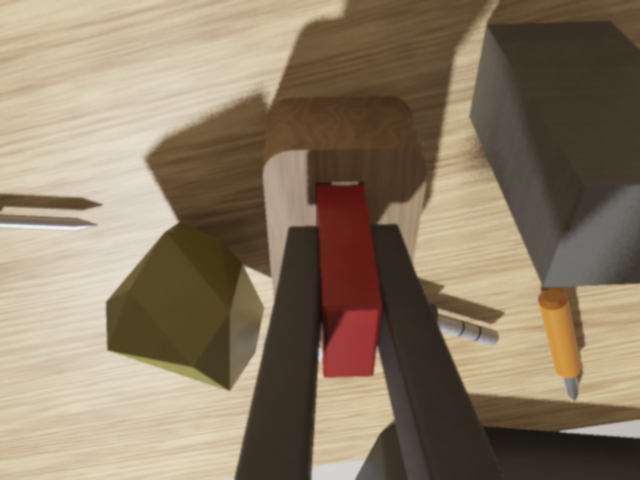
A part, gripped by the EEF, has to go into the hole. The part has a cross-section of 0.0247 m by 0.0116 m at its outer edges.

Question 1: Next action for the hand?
It's lined up and straight, so guide it straight in.

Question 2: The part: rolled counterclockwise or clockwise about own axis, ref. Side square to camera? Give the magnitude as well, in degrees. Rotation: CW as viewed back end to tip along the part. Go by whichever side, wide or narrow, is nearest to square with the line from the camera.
clockwise, 5°

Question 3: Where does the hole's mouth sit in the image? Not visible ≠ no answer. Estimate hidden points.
[339, 220]

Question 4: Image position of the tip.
[339, 220]

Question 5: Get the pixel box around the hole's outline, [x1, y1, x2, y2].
[315, 181, 364, 255]

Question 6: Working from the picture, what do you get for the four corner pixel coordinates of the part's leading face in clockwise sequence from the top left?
[320, 185], [360, 184], [356, 251], [320, 252]

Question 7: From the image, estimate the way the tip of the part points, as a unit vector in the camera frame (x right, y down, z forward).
[-0.04, -0.68, 0.73]

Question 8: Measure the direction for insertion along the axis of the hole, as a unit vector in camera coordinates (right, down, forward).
[-0.04, -0.68, 0.73]

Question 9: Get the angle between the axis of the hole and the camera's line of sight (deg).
41°

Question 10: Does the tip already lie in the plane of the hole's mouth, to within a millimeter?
yes

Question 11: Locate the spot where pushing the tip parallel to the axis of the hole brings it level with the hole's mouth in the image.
[339, 219]

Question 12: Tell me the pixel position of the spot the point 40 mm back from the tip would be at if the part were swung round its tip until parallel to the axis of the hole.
[350, 344]
